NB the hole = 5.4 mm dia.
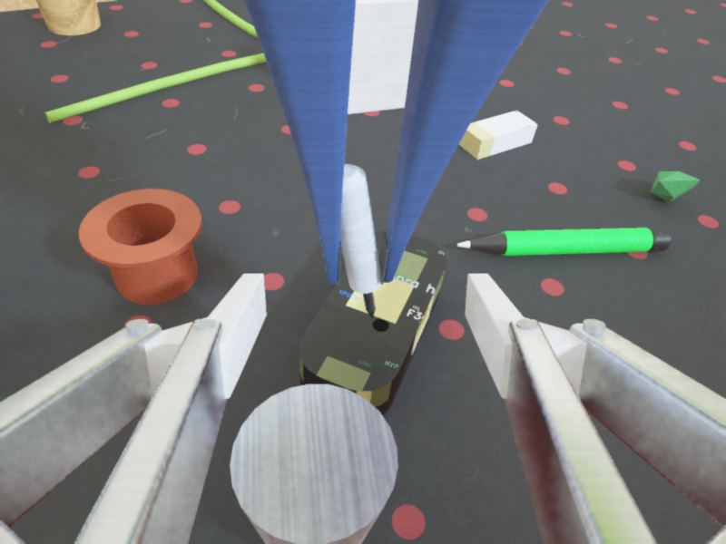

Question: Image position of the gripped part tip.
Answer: [372, 317]

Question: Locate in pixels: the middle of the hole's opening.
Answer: [380, 325]

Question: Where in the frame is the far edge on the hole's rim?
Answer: [381, 318]

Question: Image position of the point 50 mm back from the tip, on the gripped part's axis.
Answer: [348, 192]

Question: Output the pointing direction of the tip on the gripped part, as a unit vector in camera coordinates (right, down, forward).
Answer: [0.12, 0.66, 0.75]

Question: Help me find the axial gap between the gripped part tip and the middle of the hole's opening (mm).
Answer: 7 mm

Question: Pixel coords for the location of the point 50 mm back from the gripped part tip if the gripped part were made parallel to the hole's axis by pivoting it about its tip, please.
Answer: [388, 185]

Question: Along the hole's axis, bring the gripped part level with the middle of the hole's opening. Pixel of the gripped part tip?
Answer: [370, 331]

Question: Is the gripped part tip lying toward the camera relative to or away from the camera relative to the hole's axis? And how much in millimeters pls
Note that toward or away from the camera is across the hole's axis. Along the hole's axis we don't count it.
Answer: Toward, 3 mm

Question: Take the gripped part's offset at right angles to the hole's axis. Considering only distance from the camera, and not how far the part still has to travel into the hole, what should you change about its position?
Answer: Move it farther from the camera

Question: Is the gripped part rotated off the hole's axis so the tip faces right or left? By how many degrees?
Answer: Right, 10.6°

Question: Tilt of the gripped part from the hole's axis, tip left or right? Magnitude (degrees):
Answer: Right, 10.6°

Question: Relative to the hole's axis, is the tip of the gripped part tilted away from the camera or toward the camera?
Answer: Away

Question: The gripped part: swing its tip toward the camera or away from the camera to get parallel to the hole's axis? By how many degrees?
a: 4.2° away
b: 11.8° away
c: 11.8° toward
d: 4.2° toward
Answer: d

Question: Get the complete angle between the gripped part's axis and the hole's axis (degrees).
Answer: 11.4°
